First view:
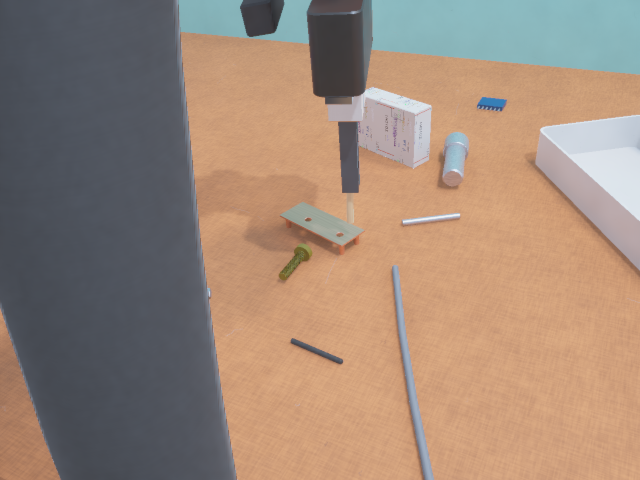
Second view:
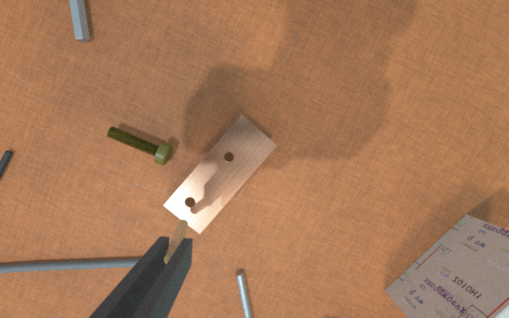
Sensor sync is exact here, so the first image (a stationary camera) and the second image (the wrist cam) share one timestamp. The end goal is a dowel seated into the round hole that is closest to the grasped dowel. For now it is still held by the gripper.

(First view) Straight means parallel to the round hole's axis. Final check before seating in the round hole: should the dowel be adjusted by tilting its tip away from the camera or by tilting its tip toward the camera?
It should be adjusted by tilting its tip 5° away from the camera.
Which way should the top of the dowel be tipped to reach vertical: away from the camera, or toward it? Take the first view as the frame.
toward
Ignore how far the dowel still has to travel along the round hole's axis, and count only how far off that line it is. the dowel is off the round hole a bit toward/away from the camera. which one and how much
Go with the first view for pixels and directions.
toward, 2 mm
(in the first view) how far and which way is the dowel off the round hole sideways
10 mm right
